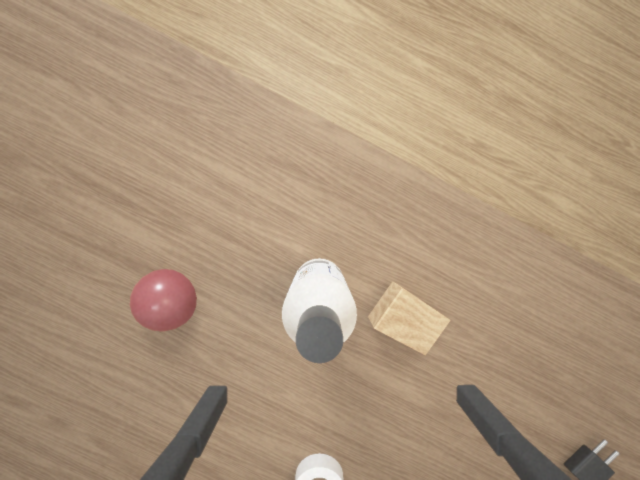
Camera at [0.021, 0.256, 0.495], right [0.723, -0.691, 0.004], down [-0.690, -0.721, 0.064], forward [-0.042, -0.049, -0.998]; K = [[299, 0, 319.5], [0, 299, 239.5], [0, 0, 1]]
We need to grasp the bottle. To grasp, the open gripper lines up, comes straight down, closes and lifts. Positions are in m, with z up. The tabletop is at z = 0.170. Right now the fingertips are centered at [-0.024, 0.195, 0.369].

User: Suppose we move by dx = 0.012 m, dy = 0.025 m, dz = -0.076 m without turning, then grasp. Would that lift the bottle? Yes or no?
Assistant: No

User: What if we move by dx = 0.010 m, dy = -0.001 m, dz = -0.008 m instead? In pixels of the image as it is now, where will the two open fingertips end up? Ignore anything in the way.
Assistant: [250, 369] and [465, 369]

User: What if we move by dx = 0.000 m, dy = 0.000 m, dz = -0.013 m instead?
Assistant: [235, 379] and [443, 378]

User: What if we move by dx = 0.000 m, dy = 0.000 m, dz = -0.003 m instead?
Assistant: [229, 390] and [452, 389]

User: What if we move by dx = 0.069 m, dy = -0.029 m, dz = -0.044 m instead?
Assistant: [370, 304] and [542, 304]
